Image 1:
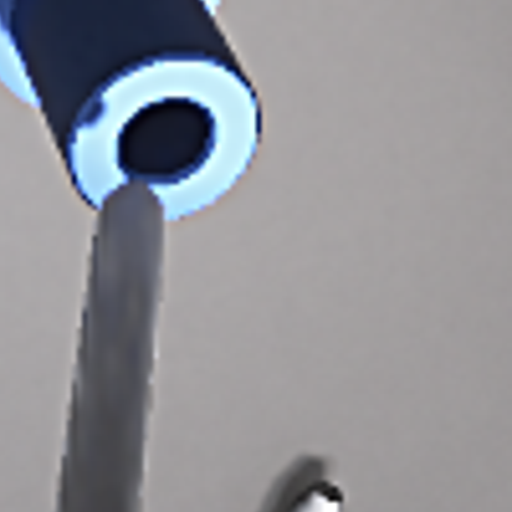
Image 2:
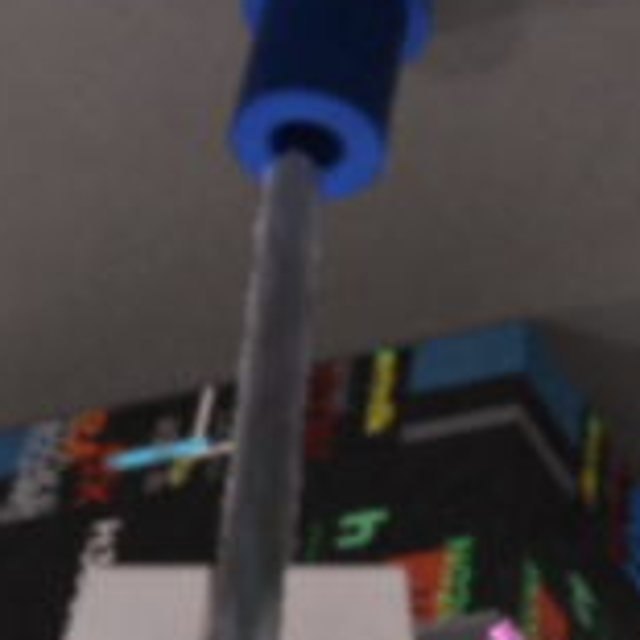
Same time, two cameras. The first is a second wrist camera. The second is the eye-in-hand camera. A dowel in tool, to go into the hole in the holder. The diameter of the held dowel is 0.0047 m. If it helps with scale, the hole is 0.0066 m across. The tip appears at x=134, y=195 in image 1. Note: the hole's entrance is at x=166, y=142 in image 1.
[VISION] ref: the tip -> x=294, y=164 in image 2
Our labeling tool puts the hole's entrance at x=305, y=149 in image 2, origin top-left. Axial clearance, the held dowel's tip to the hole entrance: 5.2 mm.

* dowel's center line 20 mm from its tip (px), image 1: x=115, y=362
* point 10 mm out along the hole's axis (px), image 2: x=287, y=237

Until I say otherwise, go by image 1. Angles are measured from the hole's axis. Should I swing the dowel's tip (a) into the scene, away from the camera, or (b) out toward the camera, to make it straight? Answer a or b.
b

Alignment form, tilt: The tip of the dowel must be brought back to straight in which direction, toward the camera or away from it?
The tip must be brought back 14° toward the camera.
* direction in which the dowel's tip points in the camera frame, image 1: [0.00, -0.30, 0.95]

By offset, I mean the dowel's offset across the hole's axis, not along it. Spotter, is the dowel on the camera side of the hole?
Yes

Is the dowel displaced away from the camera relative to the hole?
No
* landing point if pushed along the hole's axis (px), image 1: x=114, y=151

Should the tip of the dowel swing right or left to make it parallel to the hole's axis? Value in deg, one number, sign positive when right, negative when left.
-15

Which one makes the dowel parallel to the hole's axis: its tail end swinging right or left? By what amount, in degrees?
15° right
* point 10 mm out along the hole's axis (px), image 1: x=208, y=228

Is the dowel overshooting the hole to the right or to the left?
left

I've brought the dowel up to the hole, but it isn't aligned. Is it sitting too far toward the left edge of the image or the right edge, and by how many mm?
The left edge, 3.5 mm
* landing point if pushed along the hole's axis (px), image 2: x=303, y=119
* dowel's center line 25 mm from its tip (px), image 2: x=278, y=331
